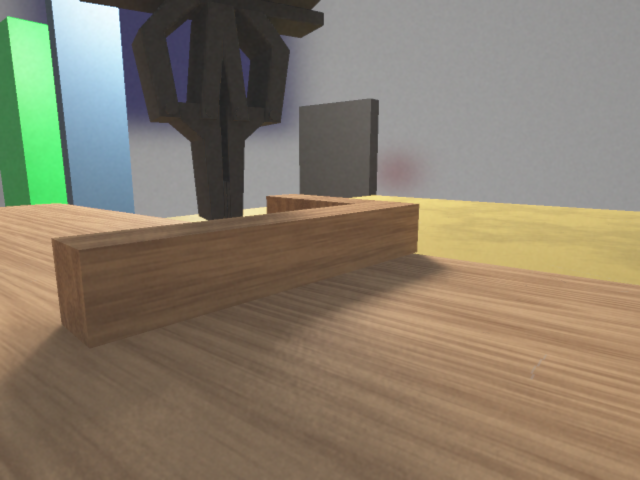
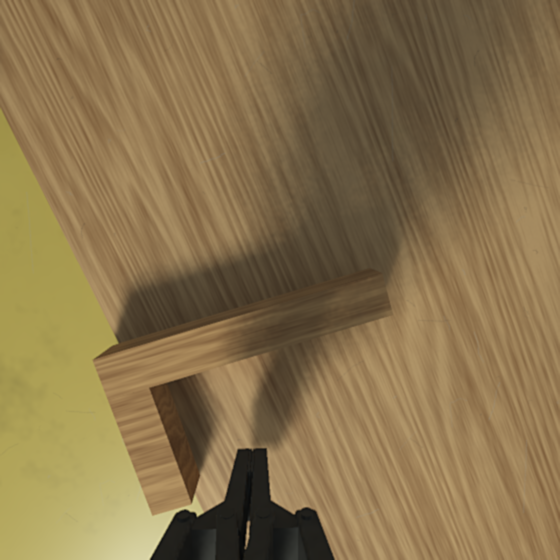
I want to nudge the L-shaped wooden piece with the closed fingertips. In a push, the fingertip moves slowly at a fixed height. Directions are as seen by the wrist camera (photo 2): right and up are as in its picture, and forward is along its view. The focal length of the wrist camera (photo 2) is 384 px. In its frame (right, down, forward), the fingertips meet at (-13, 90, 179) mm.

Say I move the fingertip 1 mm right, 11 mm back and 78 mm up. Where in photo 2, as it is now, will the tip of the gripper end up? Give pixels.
(253, 305)

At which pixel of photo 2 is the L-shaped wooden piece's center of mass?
(216, 366)

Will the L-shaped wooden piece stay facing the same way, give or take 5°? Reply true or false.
false
